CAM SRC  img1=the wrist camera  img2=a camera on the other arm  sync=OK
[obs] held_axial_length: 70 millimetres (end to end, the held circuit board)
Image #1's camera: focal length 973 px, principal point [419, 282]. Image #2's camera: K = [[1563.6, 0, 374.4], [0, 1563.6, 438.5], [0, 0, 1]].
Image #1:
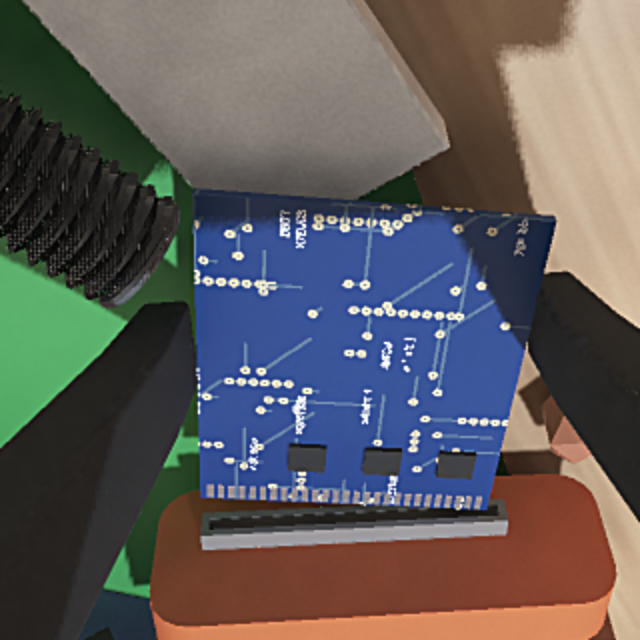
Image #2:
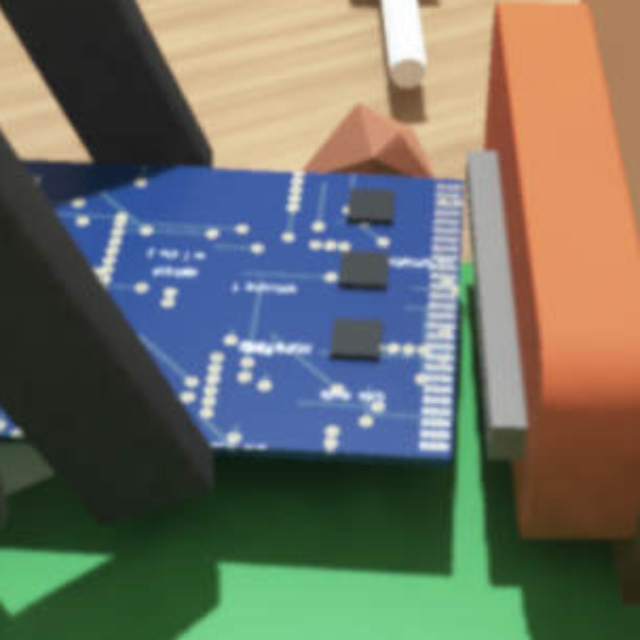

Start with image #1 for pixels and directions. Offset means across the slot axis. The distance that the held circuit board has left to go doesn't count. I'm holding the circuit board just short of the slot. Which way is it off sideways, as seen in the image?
Left.
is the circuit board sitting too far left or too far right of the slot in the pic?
too far left
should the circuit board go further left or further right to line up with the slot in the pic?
further right
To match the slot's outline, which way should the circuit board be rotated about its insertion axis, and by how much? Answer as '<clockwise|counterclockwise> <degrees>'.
counterclockwise 3
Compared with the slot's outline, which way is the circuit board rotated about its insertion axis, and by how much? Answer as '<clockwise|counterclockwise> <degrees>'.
clockwise 3
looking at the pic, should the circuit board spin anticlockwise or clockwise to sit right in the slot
anticlockwise
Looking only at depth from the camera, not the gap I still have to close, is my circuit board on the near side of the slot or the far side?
It's on the far side.
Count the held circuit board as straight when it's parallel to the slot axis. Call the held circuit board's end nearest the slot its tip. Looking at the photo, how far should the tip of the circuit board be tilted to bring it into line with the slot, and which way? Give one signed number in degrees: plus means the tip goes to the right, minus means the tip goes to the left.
4°
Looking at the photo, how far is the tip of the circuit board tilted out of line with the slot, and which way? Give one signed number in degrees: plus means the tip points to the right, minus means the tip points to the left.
-4°
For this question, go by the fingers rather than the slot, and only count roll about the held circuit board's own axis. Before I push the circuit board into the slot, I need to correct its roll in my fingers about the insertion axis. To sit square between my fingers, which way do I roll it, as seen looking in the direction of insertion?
Counterclockwise
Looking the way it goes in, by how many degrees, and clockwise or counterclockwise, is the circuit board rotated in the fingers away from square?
It's rotated 3° clockwise away from square.
